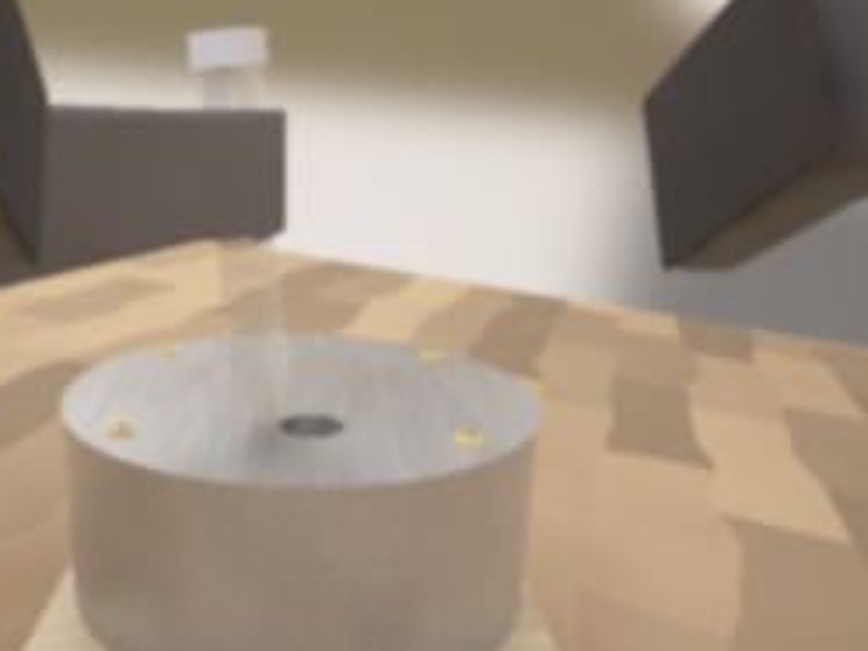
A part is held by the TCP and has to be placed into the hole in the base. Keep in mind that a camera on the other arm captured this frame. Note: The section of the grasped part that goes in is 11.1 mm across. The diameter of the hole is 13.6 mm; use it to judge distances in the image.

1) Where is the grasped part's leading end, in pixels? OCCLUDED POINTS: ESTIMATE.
(262, 421)
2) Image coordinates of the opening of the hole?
(310, 425)
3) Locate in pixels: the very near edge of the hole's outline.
(311, 437)
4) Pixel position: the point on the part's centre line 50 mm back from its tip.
(239, 171)
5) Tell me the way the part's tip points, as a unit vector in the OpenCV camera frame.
[0.10, 0.94, 0.32]
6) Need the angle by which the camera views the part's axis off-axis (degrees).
69 degrees
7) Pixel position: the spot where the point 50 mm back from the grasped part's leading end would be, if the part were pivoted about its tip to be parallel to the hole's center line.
(263, 169)
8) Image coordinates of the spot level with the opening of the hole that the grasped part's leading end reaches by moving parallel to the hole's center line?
(262, 422)
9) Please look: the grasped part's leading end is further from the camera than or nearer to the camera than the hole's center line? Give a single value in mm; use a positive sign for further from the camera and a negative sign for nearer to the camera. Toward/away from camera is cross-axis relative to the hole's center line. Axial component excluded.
1.3
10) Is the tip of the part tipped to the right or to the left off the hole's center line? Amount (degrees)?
Right, 5 degrees
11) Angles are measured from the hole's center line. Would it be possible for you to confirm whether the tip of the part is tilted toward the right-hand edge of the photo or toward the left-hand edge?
It is tilted toward the right-hand edge.
